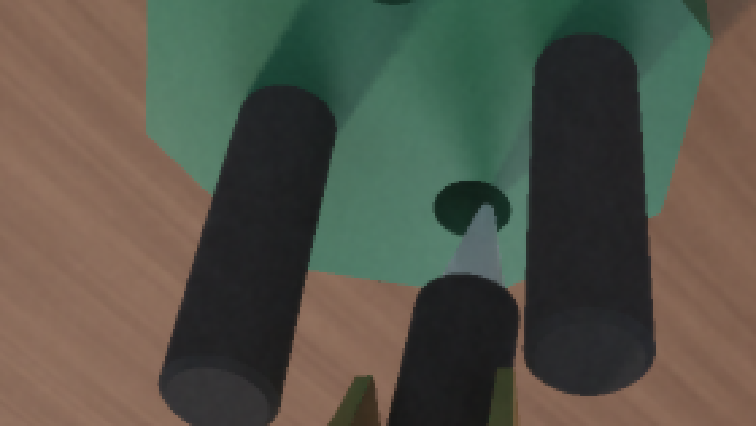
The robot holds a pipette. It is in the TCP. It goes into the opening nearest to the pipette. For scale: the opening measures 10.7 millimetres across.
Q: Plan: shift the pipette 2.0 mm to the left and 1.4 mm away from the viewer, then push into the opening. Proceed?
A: Not yet. Swing the pipette's rear end 4° to the right and 2° away from the viewer, pivoting on its tip. Then make that move, and push it straight in.
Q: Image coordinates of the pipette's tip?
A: (486, 209)
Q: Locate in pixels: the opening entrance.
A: (472, 209)
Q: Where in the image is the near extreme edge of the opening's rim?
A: (474, 180)
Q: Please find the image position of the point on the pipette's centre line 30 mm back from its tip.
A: (456, 368)
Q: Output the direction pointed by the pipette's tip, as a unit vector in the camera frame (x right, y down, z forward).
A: [0.07, -0.46, 0.88]
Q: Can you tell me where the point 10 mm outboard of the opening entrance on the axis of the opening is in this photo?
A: (468, 260)
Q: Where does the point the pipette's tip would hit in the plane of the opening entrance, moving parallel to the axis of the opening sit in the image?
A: (487, 202)
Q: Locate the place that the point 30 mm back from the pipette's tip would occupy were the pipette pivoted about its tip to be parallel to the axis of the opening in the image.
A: (475, 376)
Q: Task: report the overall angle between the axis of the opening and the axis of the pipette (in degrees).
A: 5°
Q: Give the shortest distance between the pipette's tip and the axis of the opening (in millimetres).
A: 2.4 mm
